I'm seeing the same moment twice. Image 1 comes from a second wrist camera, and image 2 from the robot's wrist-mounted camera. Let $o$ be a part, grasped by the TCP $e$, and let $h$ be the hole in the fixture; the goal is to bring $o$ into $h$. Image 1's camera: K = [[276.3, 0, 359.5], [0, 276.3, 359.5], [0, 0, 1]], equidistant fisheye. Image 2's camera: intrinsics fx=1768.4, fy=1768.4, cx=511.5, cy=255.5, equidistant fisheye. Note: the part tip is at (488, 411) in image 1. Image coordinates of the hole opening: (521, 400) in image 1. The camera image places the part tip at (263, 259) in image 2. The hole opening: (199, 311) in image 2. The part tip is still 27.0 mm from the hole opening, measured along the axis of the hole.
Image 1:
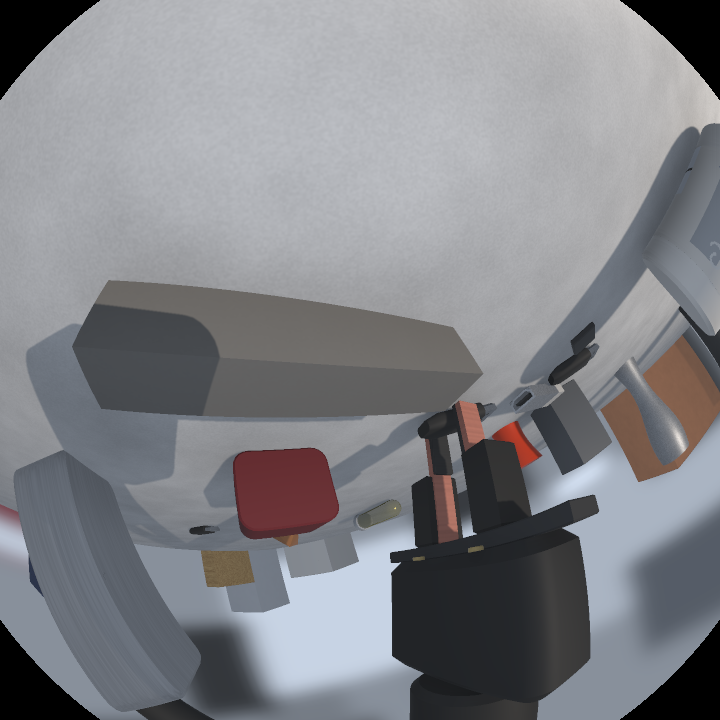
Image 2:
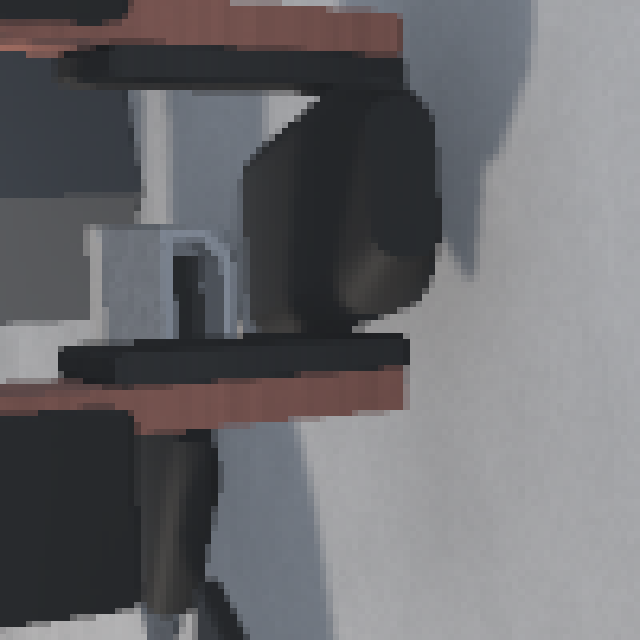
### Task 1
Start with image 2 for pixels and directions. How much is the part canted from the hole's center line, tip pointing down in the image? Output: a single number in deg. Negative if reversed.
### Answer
+9.1
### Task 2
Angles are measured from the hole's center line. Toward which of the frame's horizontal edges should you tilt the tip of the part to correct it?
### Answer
Toward the top edge
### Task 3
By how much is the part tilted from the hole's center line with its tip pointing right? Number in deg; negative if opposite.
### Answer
+1.3
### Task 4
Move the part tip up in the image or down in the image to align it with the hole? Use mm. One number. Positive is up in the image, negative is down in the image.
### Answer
-6.0
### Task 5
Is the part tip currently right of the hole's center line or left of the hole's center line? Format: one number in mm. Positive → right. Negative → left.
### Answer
-0.4
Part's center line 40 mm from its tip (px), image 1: (423, 429)
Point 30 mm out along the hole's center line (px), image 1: (491, 405)
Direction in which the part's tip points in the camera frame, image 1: [0.94, -0.10, 0.34]
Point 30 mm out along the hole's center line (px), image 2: (276, 328)
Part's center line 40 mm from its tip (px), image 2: (402, 177)
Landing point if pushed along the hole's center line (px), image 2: (195, 253)
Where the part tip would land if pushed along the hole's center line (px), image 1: (515, 406)
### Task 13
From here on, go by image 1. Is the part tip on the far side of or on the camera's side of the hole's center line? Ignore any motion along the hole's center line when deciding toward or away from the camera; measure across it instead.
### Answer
Far side
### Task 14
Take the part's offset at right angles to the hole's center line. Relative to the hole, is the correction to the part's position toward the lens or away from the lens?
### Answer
Toward the lens
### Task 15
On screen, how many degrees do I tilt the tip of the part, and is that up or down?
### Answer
4.9°, down
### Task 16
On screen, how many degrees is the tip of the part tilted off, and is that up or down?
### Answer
4.9°, up
